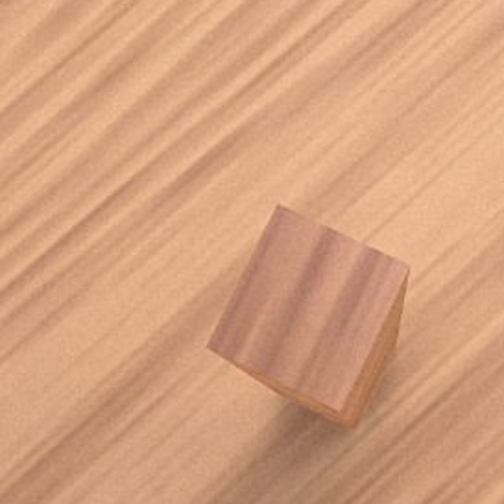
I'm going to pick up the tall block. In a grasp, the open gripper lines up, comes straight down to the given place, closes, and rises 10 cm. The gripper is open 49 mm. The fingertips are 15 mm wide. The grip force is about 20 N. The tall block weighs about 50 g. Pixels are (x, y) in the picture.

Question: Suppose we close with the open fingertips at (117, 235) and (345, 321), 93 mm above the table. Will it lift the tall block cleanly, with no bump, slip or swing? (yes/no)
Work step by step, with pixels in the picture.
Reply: Way in: a finger hits the tall block at (401, 274).
Answer: no
